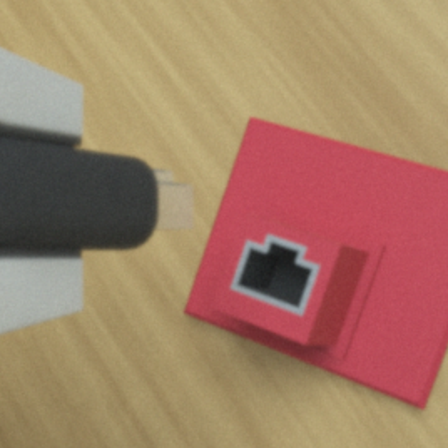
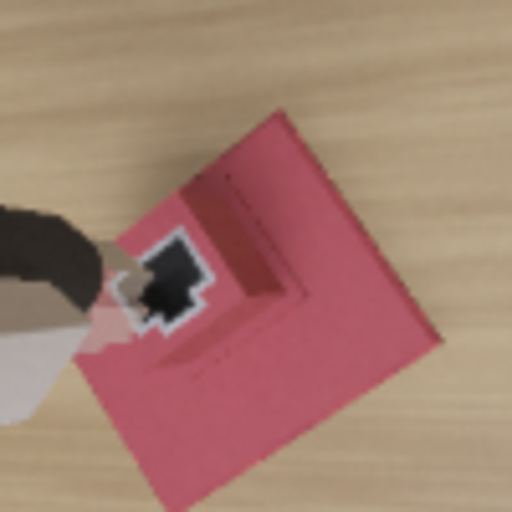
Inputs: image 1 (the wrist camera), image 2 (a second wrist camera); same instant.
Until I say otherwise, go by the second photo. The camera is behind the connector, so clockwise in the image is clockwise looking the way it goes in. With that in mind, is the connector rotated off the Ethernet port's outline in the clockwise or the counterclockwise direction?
It's rotated off in the counterclockwise direction.

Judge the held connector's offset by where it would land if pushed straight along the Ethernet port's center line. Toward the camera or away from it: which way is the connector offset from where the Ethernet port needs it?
Toward

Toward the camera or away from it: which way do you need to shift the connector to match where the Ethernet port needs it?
Away

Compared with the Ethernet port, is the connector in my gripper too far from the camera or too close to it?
It's too close to the camera.

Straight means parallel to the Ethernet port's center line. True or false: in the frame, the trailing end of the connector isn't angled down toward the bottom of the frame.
True

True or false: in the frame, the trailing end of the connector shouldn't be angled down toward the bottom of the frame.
False

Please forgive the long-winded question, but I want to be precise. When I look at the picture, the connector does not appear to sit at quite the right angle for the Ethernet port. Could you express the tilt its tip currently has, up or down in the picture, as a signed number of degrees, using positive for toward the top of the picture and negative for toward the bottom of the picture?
-3.9°

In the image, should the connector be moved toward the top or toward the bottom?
Top

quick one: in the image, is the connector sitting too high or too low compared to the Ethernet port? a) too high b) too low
b

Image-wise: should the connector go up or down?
Up
